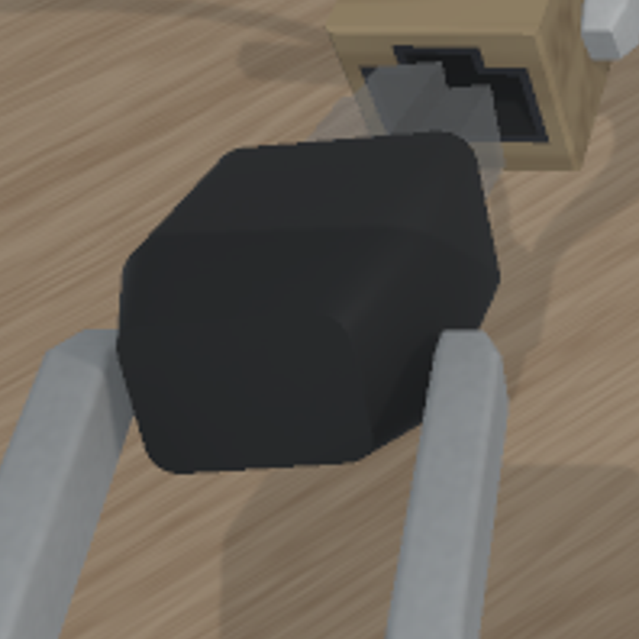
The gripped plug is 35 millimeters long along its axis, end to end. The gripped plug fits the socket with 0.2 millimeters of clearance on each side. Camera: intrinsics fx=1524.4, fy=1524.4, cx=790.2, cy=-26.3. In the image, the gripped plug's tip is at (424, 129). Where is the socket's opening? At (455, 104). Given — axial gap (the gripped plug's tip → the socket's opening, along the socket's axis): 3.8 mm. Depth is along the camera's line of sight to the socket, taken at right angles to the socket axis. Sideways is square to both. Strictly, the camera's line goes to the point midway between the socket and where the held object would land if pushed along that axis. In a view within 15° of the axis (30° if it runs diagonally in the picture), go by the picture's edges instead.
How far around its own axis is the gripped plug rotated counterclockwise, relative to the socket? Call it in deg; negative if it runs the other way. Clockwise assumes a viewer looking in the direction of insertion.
3
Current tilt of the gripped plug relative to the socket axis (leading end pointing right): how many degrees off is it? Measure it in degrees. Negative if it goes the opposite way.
6
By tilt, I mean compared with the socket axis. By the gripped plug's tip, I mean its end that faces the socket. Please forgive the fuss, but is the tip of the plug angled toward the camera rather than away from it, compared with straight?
No
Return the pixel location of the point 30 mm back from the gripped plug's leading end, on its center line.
(278, 347)
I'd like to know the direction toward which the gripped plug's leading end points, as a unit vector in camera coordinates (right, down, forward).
[0.06, -0.32, 0.94]
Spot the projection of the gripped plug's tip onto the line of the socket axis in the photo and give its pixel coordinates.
(442, 141)
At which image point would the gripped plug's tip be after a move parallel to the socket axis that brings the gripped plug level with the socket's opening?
(438, 93)
